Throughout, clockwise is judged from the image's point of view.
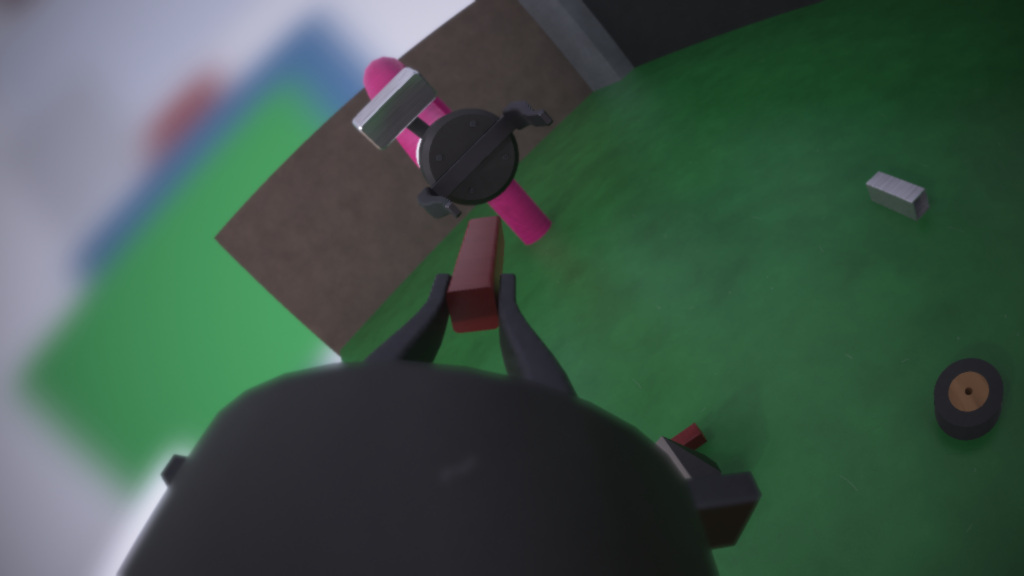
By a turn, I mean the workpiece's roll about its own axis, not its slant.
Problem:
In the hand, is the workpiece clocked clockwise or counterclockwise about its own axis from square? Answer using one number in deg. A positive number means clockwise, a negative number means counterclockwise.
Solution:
-8
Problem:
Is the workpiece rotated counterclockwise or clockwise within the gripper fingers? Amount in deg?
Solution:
counterclockwise, 8°
